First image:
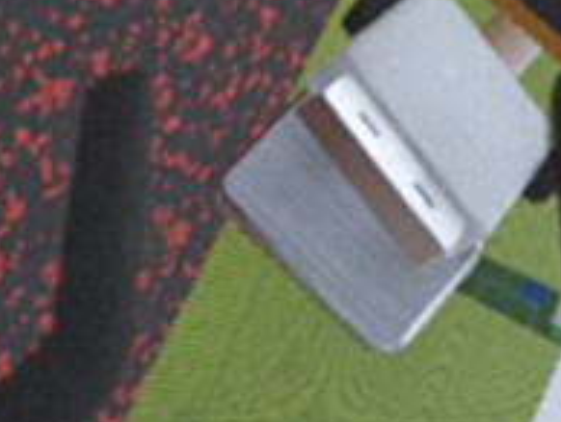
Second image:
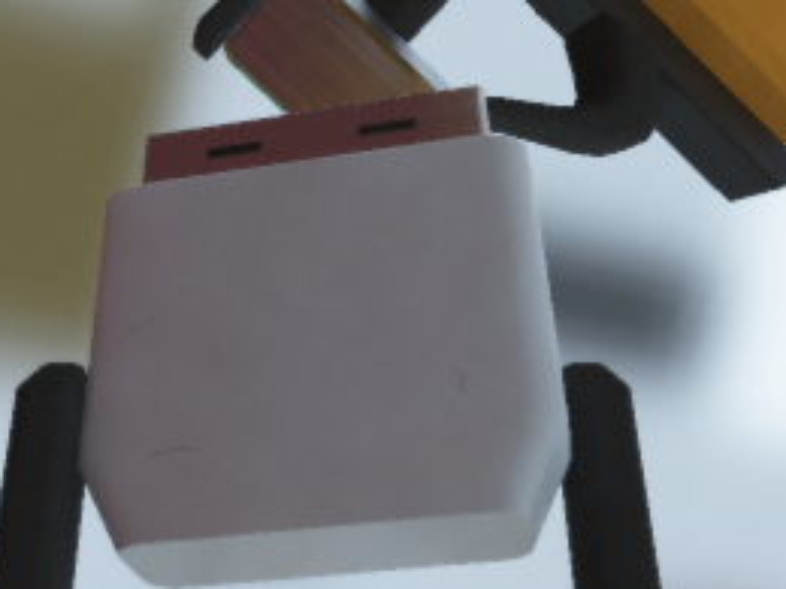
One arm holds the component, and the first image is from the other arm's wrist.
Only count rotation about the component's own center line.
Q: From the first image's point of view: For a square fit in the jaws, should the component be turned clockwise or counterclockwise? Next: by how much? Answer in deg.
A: counterclockwise, 12 deg

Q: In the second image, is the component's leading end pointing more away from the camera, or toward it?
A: away

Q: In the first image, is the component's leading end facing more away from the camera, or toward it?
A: toward

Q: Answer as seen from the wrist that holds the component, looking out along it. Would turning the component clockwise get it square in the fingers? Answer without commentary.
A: yes

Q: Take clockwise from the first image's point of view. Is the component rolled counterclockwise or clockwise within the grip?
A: clockwise
